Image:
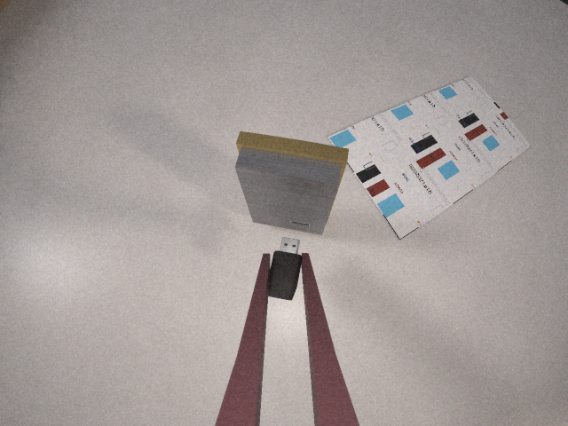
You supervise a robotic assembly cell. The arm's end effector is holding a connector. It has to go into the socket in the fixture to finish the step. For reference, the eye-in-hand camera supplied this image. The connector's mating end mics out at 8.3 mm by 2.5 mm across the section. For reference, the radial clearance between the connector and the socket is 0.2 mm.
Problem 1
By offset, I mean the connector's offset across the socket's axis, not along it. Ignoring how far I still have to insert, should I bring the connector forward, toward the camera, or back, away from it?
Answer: I should bring it back.

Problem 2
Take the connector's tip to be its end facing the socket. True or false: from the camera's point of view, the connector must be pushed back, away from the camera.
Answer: True
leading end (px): (291, 238)
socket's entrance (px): (300, 223)
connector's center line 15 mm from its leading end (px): (284, 271)
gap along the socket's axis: 10.3 mm
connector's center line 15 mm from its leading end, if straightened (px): (284, 271)
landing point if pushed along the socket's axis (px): (295, 217)
